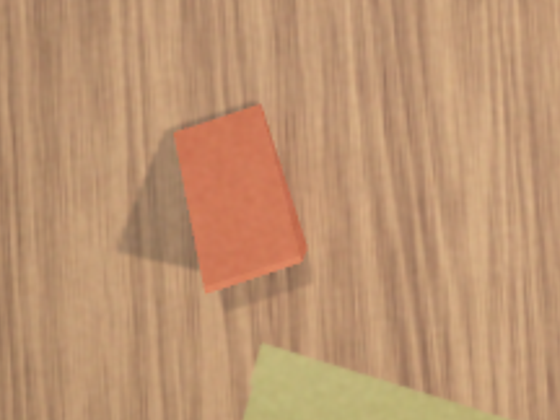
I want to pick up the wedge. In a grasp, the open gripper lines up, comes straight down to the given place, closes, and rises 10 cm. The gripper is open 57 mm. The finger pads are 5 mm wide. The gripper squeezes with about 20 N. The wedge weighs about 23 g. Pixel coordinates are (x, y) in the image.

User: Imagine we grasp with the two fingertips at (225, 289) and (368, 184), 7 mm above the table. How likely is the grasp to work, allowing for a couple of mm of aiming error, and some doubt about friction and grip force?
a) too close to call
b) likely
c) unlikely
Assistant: a
